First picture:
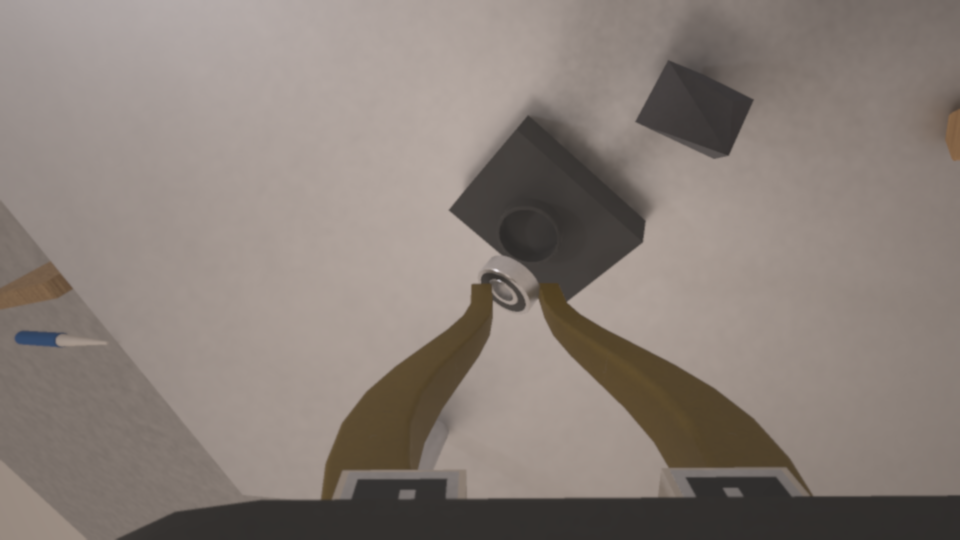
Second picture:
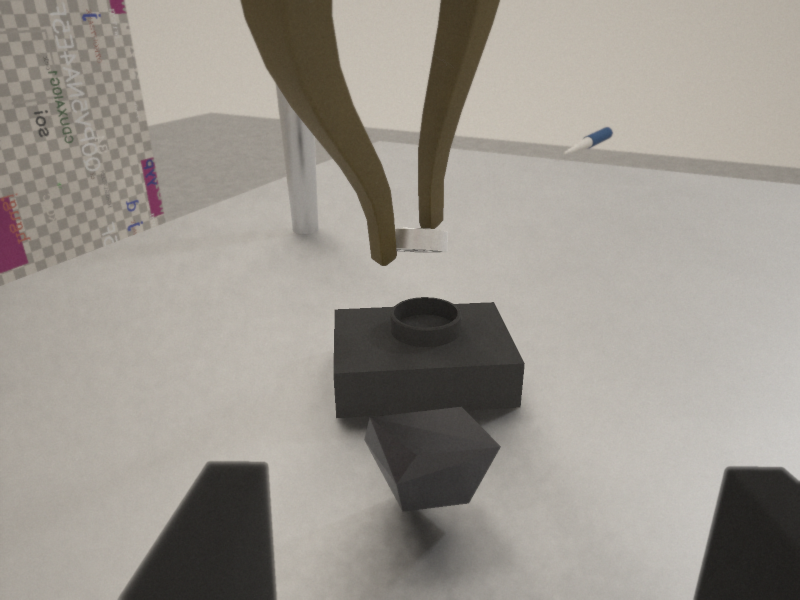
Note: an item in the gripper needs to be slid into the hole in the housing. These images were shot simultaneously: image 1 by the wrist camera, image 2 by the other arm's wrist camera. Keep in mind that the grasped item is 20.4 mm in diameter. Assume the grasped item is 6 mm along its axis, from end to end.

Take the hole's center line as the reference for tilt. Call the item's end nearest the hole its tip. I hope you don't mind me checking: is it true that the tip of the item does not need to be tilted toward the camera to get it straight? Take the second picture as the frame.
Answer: Yes
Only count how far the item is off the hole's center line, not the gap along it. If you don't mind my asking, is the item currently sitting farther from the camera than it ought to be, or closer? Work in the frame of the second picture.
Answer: farther
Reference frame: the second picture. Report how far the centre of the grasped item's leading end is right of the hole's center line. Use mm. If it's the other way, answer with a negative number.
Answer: -3.5
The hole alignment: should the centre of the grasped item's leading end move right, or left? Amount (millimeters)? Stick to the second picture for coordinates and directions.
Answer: Right, 3.5 mm
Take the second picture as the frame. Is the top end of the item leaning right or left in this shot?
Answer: Right.
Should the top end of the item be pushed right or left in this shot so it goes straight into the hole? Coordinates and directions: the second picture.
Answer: Left.
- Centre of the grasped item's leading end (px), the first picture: (513, 279)
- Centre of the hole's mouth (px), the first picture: (527, 236)
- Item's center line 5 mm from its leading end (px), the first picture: (505, 289)
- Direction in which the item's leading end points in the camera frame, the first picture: [0.58, -0.67, 0.47]
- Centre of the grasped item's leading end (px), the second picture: (415, 250)
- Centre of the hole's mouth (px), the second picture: (425, 312)
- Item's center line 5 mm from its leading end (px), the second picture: (415, 235)
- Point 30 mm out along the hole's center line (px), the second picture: (426, 225)
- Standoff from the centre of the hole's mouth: 20.4 mm
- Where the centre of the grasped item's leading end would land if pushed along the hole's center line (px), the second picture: (415, 307)
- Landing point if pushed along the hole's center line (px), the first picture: (528, 248)
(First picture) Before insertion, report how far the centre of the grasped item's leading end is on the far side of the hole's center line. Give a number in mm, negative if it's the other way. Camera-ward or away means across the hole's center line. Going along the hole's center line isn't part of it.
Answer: 4.2
